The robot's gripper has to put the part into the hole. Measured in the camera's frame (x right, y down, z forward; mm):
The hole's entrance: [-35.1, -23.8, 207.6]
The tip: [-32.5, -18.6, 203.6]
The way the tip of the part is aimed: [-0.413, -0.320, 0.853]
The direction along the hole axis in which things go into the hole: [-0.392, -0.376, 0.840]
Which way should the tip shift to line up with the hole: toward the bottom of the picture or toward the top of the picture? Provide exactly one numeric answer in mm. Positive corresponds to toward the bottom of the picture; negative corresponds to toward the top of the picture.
-3
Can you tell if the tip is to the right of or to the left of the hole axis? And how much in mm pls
0 mm
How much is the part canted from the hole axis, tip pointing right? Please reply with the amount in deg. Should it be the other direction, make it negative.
-1
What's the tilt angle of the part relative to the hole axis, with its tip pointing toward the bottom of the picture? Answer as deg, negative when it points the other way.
3
